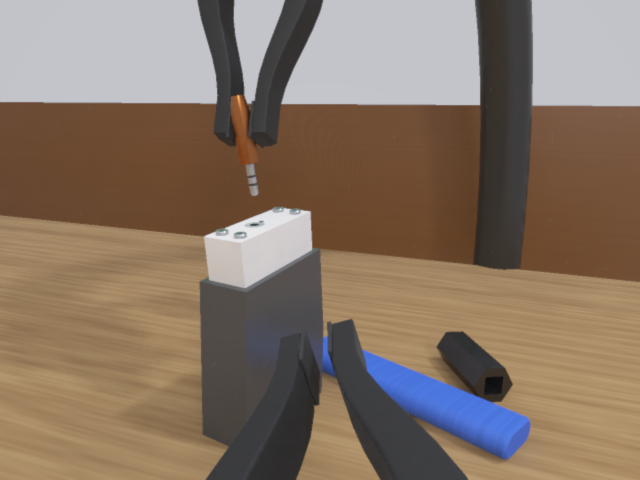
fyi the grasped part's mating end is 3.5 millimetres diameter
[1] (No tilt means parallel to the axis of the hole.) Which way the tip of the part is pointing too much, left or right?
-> It points too much to the right.
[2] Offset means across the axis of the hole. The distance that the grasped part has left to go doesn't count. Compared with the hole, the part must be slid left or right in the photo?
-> Left
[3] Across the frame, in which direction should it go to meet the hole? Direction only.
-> left
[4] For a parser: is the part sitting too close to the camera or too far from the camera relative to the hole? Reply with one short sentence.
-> It is too far from the camera.
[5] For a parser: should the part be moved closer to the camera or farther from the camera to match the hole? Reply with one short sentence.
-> It should be moved closer to the camera.
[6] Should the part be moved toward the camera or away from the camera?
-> toward the camera
